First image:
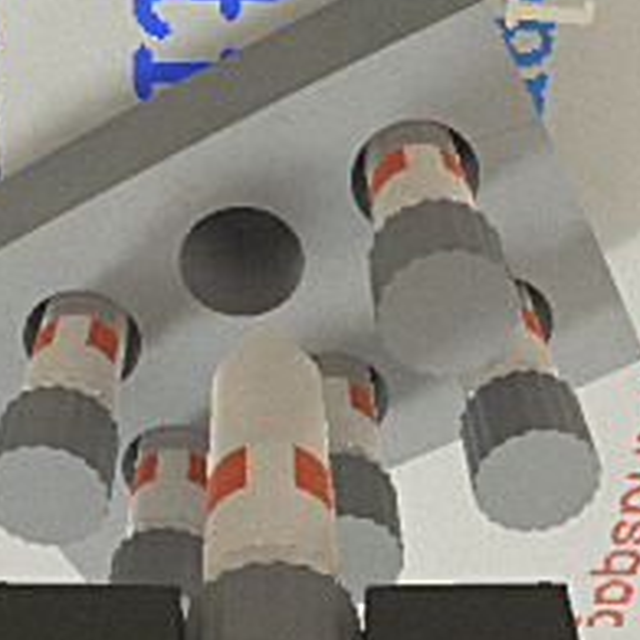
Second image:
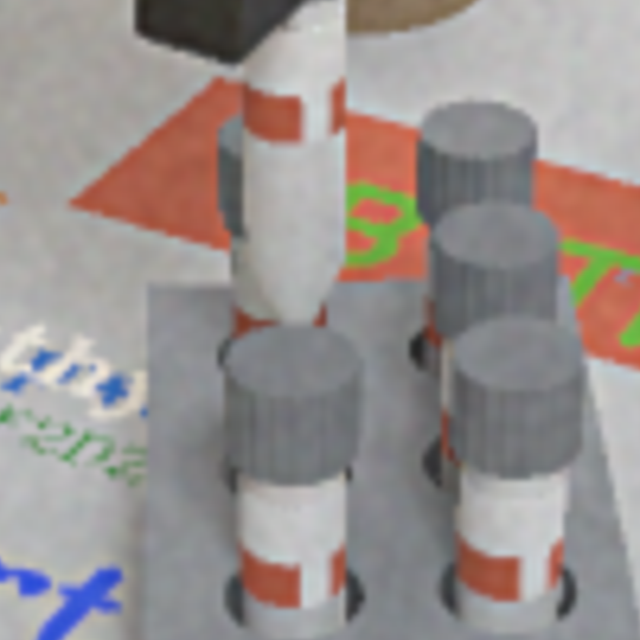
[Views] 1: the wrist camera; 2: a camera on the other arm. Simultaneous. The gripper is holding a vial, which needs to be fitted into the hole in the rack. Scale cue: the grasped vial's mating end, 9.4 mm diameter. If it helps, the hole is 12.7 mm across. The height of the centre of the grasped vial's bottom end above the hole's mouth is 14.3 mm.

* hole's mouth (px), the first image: [241, 263]
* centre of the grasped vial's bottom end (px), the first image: [266, 337]
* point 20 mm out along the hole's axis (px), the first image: [236, 372]
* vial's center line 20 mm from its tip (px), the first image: [269, 471]
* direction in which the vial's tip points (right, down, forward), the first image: [-0.01, -0.55, 0.83]
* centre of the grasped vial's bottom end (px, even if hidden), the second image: [297, 331]
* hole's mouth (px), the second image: [286, 468]
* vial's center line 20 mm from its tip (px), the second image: [294, 145]
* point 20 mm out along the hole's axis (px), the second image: [285, 294]
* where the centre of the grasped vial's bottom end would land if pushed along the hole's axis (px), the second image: [297, 454]
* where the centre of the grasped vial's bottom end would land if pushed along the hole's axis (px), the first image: [267, 262]
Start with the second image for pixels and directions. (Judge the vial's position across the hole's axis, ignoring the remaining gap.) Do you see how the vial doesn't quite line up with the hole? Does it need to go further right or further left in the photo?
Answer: It needs to go further left.
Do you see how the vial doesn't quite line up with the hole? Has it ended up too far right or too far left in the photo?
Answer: It's ended up too far right.
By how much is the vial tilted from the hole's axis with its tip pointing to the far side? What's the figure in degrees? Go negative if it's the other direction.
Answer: -1
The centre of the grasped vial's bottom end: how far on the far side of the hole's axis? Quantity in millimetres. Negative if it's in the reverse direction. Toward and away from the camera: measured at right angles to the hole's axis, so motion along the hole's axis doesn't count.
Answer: 2.3
